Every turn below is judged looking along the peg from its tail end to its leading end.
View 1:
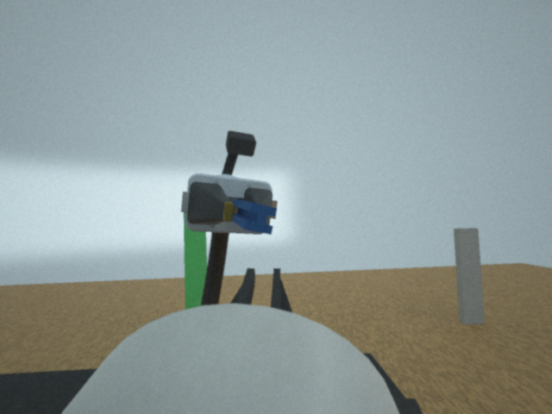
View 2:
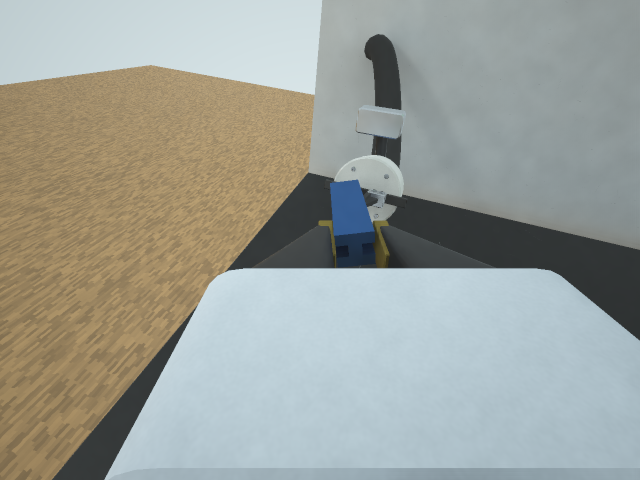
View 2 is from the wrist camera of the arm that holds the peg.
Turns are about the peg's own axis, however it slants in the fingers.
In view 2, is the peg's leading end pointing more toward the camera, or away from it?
Away
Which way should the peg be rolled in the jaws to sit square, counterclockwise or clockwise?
Clockwise
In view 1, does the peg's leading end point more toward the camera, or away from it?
Toward
